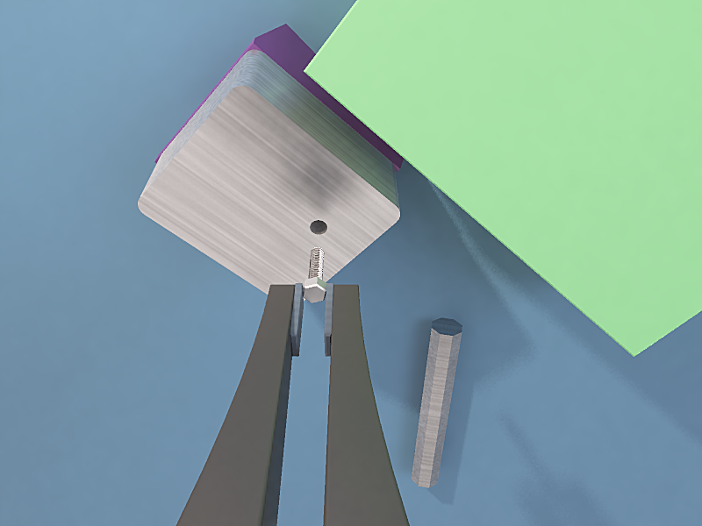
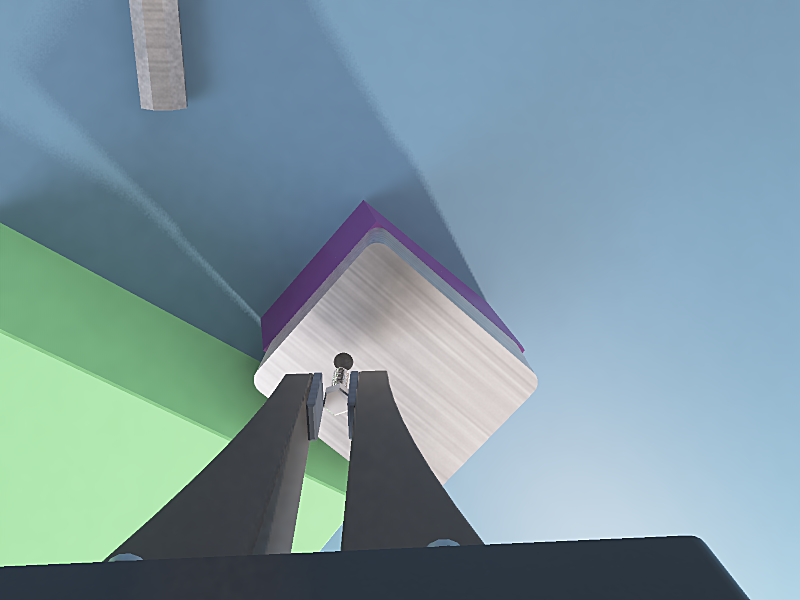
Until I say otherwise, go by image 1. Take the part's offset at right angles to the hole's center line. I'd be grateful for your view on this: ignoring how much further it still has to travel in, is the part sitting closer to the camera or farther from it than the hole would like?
farther

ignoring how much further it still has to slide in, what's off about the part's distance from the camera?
it's too far

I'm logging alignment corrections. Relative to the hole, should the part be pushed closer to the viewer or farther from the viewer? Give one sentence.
It should be pushed closer to the viewer.
